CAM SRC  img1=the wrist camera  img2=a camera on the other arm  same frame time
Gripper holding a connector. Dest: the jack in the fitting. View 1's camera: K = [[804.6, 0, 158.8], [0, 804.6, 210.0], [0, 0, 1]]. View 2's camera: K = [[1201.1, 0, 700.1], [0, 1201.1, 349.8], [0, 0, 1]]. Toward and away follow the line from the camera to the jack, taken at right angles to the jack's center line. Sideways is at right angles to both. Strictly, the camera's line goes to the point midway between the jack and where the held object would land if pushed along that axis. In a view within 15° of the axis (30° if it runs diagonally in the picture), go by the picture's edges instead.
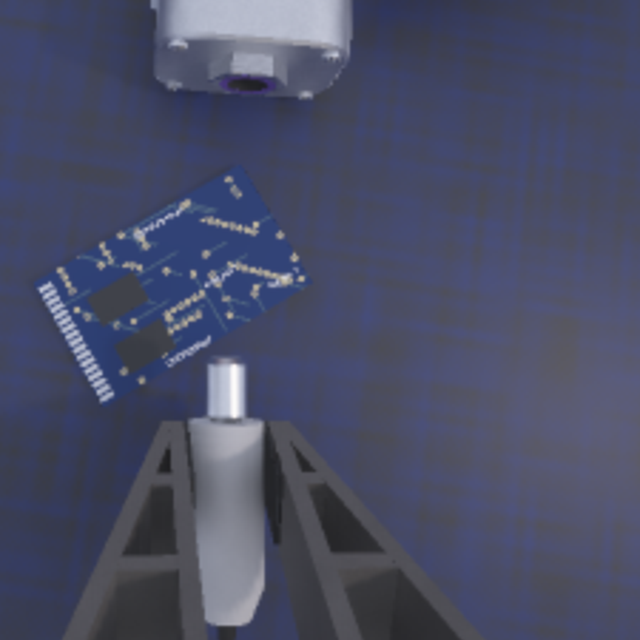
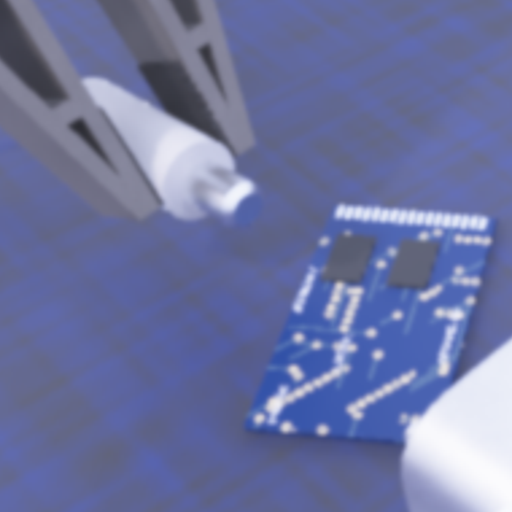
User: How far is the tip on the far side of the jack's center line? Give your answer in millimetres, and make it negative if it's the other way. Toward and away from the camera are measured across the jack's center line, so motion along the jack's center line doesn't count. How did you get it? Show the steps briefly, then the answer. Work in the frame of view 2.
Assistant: View 2: tip at (248, 208), jack at (484, 397)
View 1: tip at (225, 357), jack at (247, 85)
Let g be the gap along the axis, d the offset away from view 2's camera, and s the offset downward in view 2
s ≈ -3.3 mm
In view 2 it looks 57.2 mm out along the axis: 0.87 g - 0.5 d = 57.2
In view 1 it looks 60.5 mm out along the axis: 0.95 g + 0.26 d + 0.17 s = 60.5
Solving: g = 64.7 mm, d = -1.7 mm
So: -1.7

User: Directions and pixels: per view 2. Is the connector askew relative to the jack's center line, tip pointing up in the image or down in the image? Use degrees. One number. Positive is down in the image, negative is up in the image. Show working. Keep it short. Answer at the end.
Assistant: Tip at (248, 208)
30 mm back along its center line: (146, 150)
If it were straight, that would be at (152, 142)
The difference has a component of 10.0 px down in the image
At about 5.04 px/mm, that's 10.0 / 5.04 = 2.0 mm
Its tail end leans asin(2.0 / 30) = 4° that way, so its tip points up in the image
So: -4
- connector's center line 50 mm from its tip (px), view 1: (226, 591)
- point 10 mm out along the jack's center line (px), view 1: (245, 125)
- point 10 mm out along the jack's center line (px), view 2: (443, 368)
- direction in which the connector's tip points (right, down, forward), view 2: [0.82, 0.44, -0.37]
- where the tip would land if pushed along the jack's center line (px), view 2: (490, 378)
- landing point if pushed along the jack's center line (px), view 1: (241, 80)
